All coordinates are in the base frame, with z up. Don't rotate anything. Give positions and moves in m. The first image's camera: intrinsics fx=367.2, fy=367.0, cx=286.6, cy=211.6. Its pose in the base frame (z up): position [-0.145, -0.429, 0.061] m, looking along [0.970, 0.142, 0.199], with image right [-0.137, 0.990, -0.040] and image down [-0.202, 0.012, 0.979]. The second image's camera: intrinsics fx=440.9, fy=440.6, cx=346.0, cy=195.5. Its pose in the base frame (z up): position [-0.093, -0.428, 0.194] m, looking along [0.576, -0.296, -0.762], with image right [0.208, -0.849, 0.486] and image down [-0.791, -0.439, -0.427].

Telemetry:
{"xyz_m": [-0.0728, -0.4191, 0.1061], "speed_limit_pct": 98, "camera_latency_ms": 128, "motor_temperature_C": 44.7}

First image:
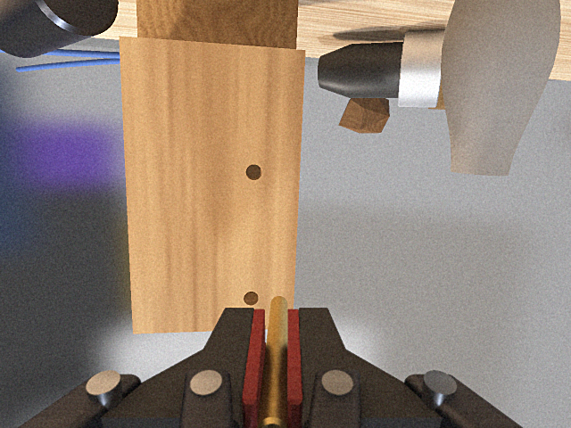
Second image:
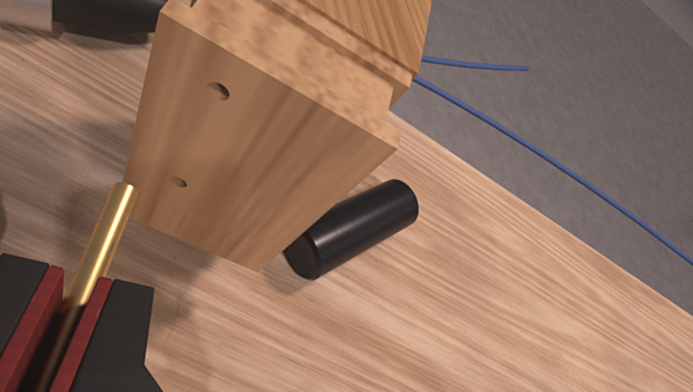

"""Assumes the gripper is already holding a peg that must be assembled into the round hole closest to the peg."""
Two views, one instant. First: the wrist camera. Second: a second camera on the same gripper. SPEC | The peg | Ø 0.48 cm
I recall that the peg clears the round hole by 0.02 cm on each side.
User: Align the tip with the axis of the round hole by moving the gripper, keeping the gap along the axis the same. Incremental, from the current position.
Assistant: [0.0000, -0.0066, 0.0099]

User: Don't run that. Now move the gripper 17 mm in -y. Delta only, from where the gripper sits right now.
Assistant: [0.0000, -0.0170, 0.0000]
